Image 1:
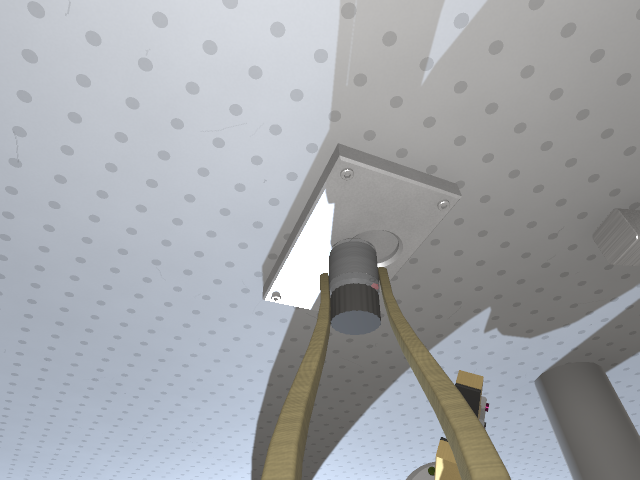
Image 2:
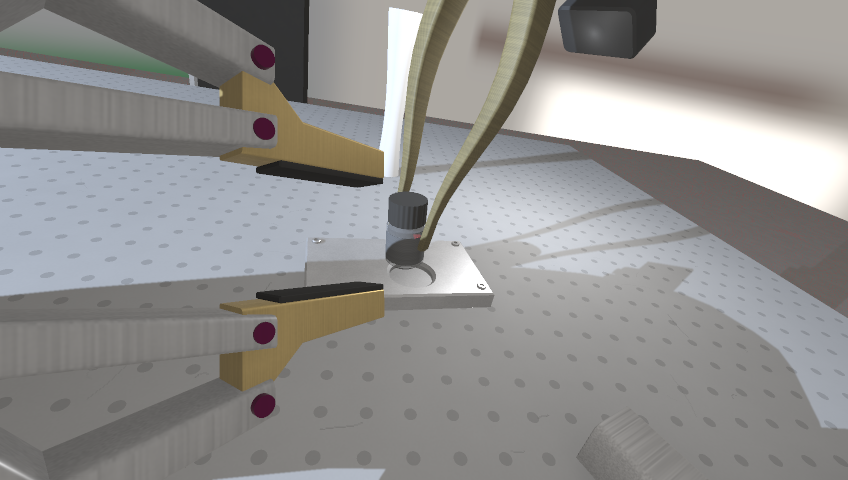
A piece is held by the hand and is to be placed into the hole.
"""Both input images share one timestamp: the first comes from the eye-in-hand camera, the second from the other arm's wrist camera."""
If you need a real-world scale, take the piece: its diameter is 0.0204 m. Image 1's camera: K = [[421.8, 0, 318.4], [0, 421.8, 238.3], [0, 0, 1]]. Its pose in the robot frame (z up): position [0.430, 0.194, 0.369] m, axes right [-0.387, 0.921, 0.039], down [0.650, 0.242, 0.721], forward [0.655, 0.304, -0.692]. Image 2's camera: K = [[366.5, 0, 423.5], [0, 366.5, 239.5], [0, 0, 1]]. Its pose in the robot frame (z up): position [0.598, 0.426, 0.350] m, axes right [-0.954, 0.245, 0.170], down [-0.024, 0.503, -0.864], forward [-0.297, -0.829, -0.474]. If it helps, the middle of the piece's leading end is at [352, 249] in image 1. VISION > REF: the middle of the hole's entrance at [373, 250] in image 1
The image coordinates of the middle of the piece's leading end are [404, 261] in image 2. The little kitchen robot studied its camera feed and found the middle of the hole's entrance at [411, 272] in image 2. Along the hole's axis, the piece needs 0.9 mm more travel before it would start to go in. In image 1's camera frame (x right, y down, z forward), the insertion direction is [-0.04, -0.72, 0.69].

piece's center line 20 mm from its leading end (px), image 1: [354, 288]
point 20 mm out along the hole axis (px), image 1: [379, 286]
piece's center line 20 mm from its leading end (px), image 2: [406, 227]
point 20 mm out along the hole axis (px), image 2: [417, 239]
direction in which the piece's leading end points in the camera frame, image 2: [-0.08, 0.88, 0.48]
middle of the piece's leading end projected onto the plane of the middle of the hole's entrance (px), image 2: [404, 262]
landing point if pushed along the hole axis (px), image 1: [352, 248]

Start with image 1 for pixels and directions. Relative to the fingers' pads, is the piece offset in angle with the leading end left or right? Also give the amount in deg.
4° right

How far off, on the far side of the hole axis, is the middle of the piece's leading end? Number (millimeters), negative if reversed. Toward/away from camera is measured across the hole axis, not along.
-3.4

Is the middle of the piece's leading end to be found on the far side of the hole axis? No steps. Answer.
no

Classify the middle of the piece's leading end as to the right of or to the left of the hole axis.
left

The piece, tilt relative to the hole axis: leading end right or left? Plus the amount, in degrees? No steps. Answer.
4° right

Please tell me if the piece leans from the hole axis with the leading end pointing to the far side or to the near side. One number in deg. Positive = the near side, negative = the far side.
3

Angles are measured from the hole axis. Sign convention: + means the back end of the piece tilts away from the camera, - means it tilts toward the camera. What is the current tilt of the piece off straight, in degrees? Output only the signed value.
+3

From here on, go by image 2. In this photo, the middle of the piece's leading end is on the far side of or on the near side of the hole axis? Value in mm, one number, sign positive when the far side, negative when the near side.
8.4
